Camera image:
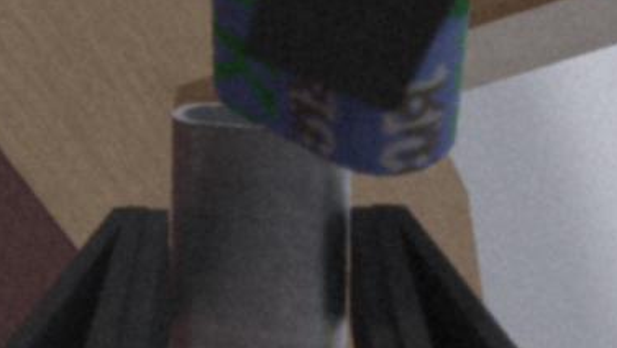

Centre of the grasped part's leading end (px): (330, 106)
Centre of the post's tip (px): (261, 117)
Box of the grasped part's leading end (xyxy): [212, 45, 456, 179]
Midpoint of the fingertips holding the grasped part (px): (338, 34)
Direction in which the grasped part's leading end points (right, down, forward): [-0.01, 0.89, 0.46]
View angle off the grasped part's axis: 55 degrees
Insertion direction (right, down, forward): [-0.02, 0.99, 0.13]
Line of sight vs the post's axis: 74 degrees
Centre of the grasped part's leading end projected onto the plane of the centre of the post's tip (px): (329, 143)
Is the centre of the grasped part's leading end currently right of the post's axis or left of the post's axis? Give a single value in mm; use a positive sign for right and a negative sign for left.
6
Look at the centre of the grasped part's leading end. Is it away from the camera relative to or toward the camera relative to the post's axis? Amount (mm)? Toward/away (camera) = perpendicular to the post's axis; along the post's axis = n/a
Toward, 7 mm
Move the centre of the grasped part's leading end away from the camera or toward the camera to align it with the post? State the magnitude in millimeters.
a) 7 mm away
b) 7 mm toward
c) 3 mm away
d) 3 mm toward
a
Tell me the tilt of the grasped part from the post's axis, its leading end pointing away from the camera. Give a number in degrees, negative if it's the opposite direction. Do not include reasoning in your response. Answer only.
20
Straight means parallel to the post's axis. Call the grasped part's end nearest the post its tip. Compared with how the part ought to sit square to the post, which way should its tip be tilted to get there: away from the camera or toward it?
Toward it
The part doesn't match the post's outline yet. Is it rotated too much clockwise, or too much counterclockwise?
It's rotated too much clockwise.
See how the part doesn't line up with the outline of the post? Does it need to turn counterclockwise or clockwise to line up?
counterclockwise
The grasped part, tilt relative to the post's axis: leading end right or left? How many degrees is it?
0 degrees
